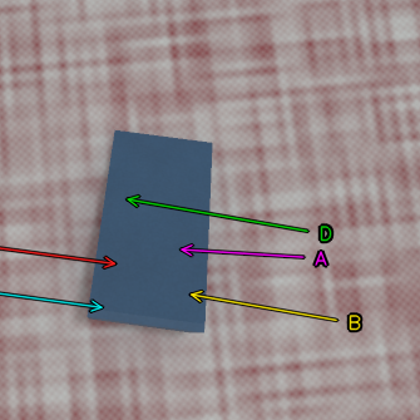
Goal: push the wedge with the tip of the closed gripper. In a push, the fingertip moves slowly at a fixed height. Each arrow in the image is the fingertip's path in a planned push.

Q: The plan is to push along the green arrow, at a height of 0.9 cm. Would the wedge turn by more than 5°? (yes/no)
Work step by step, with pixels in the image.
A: The push goes from [307, 231] to [128, 199].
In the image, it goes mostly left.
The center of mass is at [150, 251].
The push's line passes above the center of mass.
Pushing left, above the center of mass, turns it counterclockwise.
Answer: yes
